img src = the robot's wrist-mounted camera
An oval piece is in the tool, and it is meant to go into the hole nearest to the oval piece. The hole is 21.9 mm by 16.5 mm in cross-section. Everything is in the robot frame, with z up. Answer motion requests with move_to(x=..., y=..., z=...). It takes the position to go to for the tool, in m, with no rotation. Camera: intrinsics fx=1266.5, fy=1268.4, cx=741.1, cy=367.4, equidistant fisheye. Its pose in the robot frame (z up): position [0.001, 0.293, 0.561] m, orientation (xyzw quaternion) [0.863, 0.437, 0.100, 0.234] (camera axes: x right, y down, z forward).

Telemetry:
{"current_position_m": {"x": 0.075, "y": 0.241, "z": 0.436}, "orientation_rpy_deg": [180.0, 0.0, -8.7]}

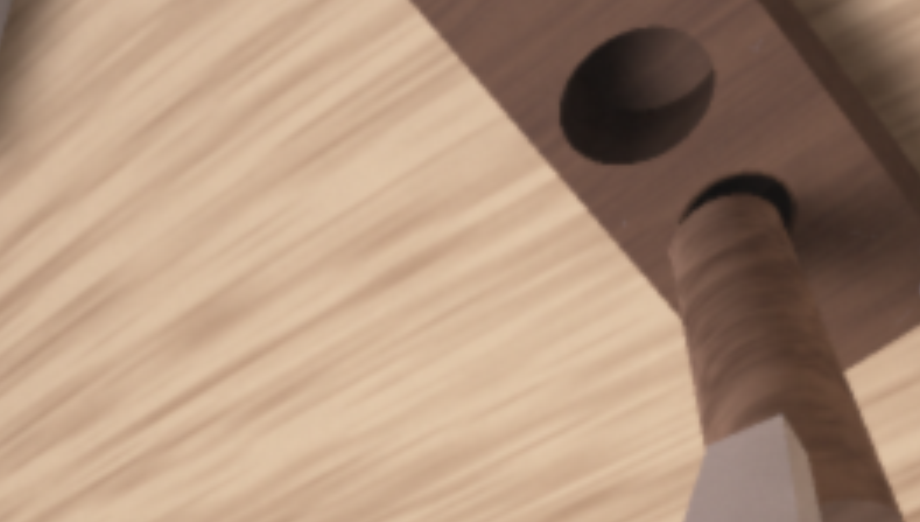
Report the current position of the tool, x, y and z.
{"x": 0.075, "y": 0.241, "z": 0.436}
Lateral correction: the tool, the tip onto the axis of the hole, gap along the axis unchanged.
move_to(x=0.074, y=0.244, z=0.436)
